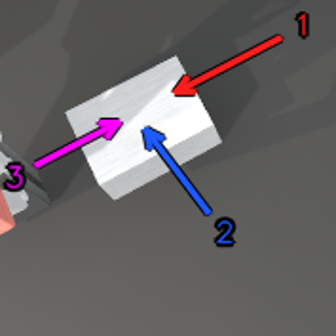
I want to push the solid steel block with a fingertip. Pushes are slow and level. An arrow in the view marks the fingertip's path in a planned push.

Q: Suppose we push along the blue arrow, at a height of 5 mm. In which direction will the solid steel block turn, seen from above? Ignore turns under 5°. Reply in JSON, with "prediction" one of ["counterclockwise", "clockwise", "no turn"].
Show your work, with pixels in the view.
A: The push goes from [208, 212] to [146, 130].
In the view, it goes mostly up.
The center of mass is at [145, 127]. Projected to the push's height, it's at [149, 133].
The push's line passes through the center of mass.
Pushing up, through the center of mass, slides it with almost no turn.
Answer: {"prediction": "no turn"}
